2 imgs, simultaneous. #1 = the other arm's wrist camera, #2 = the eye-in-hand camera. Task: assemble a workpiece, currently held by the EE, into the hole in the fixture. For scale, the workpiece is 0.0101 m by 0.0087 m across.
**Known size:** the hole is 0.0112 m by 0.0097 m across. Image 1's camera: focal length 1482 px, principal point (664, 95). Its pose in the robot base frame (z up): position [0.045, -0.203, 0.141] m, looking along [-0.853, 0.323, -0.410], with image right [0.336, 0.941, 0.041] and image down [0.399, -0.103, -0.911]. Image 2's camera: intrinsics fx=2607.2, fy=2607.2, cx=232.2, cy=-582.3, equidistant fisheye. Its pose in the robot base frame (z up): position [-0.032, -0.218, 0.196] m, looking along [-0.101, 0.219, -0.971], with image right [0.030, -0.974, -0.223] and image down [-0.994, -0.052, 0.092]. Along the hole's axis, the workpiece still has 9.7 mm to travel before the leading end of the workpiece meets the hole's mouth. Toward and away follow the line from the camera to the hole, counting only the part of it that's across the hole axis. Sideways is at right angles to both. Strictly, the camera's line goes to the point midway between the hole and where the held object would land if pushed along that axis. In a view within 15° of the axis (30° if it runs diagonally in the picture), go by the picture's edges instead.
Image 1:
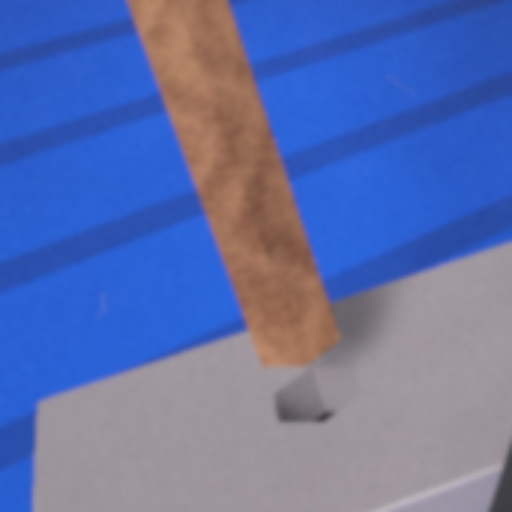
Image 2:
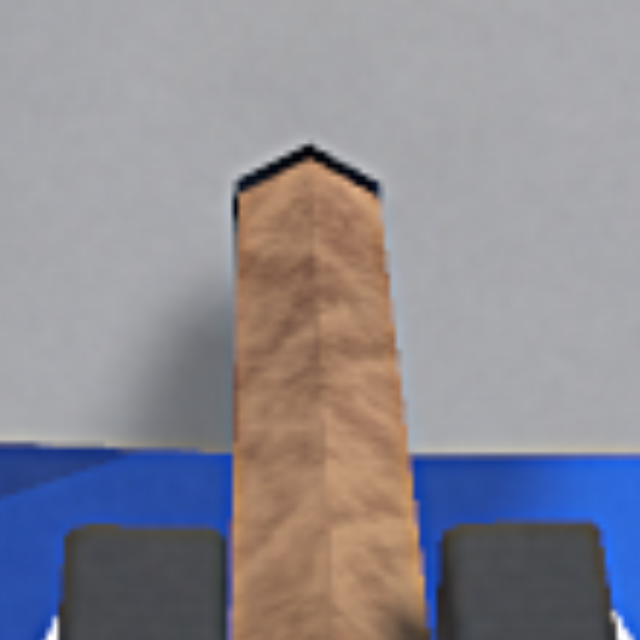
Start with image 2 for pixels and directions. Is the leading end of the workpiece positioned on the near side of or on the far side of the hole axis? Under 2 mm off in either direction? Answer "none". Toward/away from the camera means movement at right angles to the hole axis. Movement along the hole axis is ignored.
Near side
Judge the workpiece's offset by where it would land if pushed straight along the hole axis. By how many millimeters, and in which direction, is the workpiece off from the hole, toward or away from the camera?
3.5 mm toward the camera
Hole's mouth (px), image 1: (317, 394)
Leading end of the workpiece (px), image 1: (299, 343)
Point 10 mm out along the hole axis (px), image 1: (292, 325)
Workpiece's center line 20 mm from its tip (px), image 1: (247, 193)
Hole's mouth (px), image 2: (306, 220)
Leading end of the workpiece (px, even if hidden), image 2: (307, 230)
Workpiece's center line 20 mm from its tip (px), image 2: (313, 372)
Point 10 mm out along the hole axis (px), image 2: (309, 283)
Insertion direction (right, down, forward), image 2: [0.01, -0.10, 0.99]
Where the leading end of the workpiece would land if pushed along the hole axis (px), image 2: (304, 172)
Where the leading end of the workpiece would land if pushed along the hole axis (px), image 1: (323, 410)
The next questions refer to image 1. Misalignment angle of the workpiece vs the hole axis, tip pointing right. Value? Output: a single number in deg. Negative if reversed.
0
